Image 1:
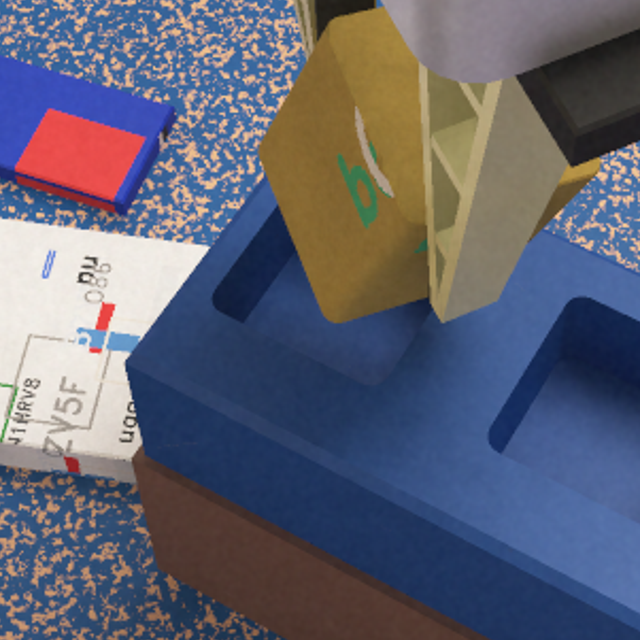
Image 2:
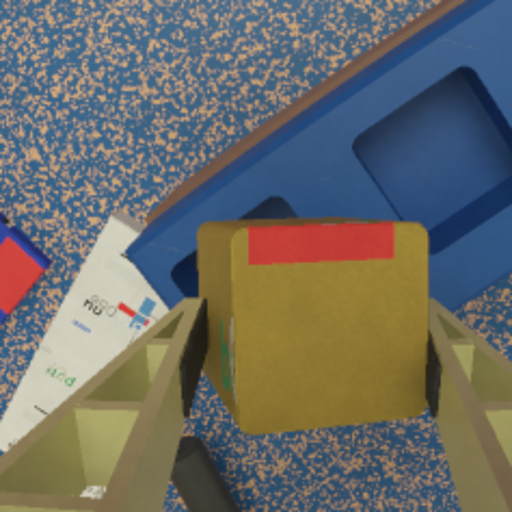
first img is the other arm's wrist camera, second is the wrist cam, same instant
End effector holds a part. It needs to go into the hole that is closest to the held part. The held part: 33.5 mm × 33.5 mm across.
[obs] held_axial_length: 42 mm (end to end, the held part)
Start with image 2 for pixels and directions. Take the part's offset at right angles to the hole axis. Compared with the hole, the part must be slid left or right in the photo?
Left

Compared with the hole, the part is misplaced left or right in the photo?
Right

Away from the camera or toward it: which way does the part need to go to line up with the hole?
away

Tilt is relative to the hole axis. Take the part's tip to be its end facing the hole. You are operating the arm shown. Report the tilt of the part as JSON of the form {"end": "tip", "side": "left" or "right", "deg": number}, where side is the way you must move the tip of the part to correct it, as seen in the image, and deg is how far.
{"end": "tip", "side": "right", "deg": 14}

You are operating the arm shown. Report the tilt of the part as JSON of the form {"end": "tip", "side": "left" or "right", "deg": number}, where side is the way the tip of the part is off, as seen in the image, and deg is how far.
{"end": "tip", "side": "left", "deg": 14}

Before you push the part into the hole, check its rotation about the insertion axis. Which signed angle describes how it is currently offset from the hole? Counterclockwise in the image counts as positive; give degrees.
-36°

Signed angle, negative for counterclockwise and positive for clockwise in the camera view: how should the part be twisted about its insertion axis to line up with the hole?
-36°

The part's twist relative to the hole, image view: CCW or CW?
CW

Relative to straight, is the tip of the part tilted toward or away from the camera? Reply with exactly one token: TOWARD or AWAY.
AWAY
